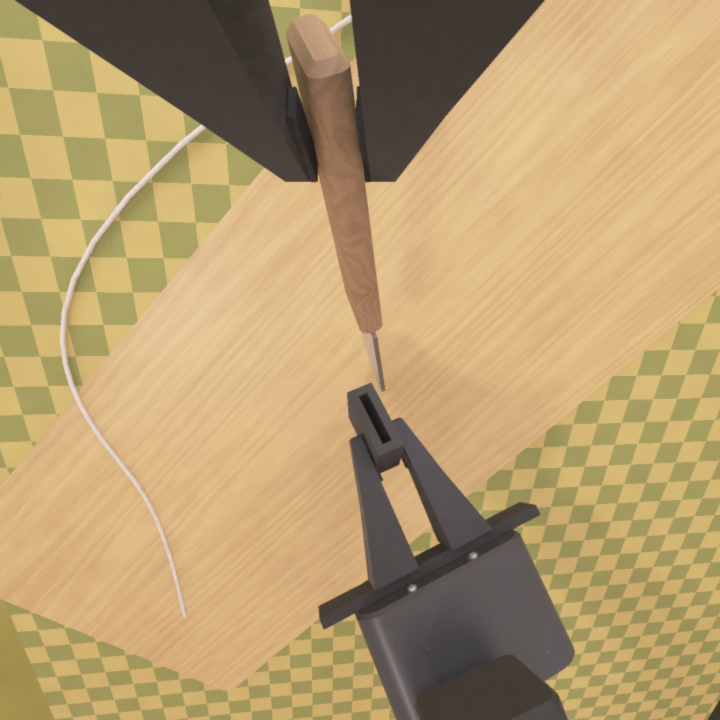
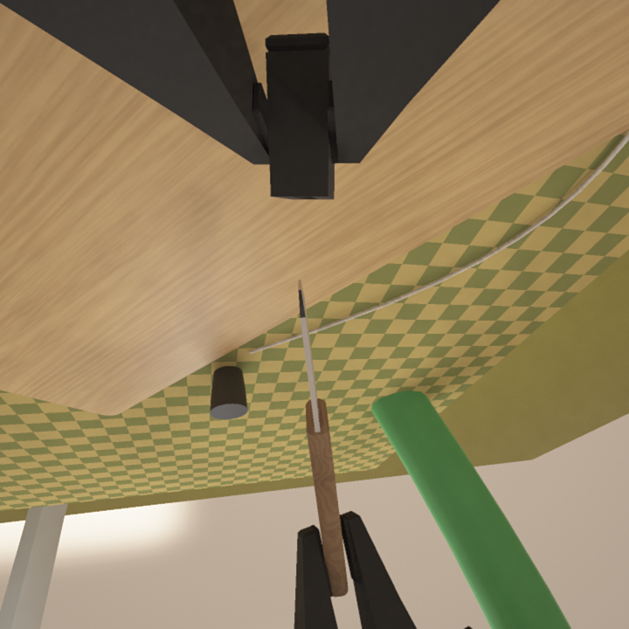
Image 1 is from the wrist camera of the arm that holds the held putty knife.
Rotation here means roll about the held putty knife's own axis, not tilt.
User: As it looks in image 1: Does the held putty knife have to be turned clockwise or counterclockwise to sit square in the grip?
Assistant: Clockwise
